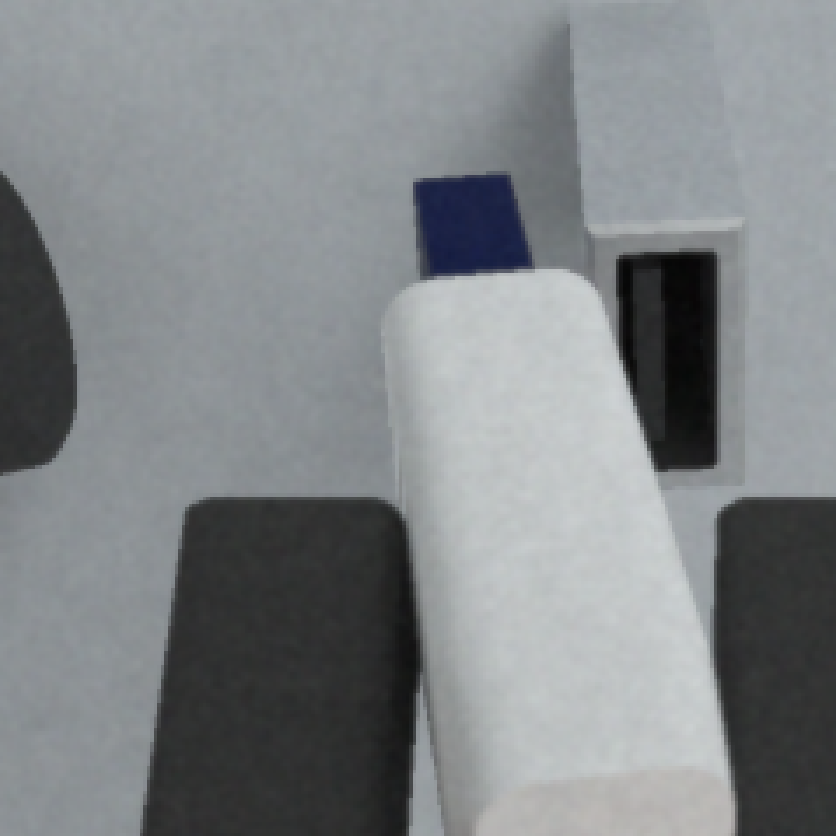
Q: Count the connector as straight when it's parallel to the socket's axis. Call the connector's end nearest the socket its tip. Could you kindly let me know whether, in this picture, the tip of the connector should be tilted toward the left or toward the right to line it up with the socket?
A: The tip should be tilted toward the right.
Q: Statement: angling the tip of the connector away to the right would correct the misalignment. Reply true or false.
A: true
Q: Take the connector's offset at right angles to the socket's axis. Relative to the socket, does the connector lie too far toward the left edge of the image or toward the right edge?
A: It lies too far toward the left edge.
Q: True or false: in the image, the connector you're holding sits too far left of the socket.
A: True
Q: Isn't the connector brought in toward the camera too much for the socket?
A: Yes
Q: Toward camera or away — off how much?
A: 4.9 mm toward the camera.
